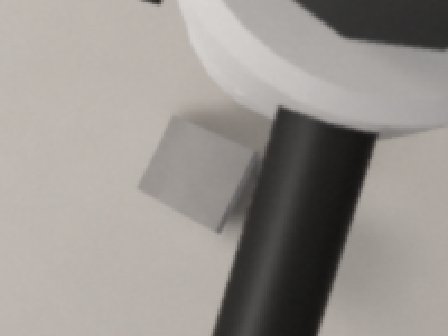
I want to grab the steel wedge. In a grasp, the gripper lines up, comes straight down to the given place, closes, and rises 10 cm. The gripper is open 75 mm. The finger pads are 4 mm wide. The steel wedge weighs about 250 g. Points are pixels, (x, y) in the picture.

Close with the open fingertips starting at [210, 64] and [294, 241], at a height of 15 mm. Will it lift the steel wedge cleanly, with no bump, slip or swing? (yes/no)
no
